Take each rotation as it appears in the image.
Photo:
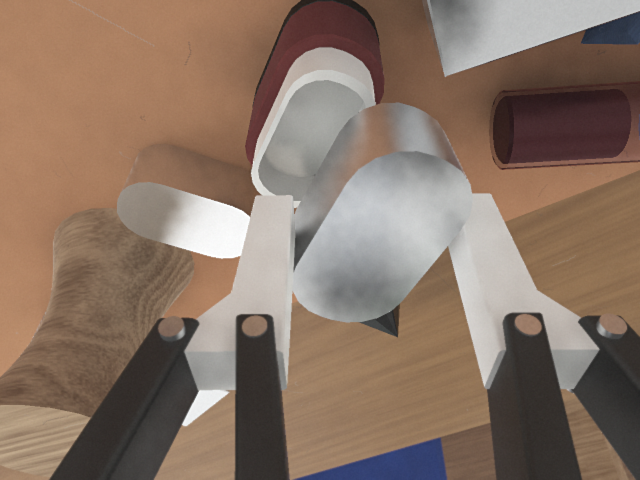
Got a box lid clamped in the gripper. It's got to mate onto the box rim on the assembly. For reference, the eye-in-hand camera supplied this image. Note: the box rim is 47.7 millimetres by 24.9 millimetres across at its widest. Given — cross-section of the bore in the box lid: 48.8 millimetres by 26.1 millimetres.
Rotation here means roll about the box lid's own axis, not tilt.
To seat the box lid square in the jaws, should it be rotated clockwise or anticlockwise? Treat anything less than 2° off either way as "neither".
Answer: Anticlockwise
